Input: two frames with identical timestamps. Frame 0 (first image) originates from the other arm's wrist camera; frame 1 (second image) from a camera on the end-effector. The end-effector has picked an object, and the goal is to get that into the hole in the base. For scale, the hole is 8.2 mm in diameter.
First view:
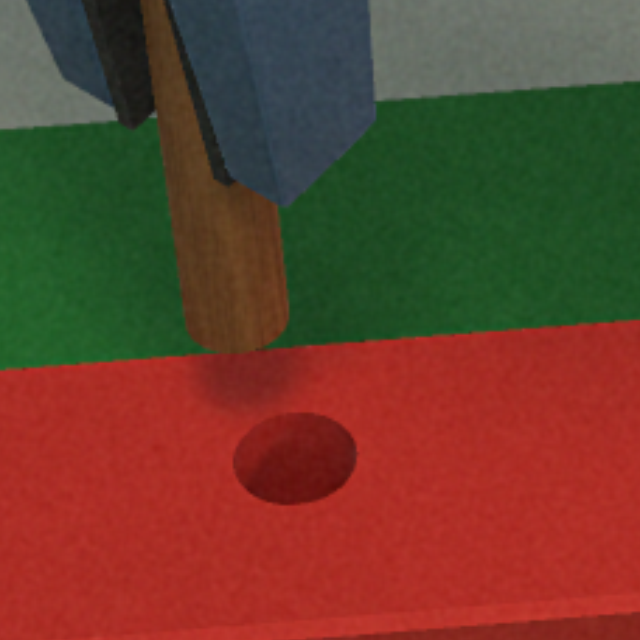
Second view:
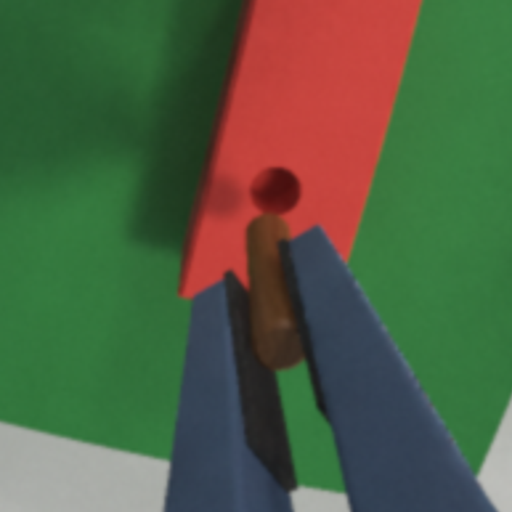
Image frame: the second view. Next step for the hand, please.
Shift the object 2.1 mm right and 2.1 mm toward the camera. Then push it straight in.
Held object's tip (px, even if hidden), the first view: (238, 323)
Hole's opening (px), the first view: (295, 458)
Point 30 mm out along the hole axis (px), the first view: (256, 123)
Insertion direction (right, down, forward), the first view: [0.03, 0.76, 0.65]
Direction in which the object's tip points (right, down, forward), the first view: [0.03, 0.76, 0.65]
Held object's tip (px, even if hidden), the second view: (267, 232)
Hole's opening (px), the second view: (275, 191)
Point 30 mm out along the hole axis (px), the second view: (287, 267)
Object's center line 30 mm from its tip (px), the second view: (278, 325)
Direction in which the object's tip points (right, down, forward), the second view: [0.07, -0.23, 0.97]
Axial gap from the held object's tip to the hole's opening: 11.8 mm
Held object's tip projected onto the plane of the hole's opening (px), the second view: (264, 205)
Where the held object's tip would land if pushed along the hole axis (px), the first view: (253, 448)
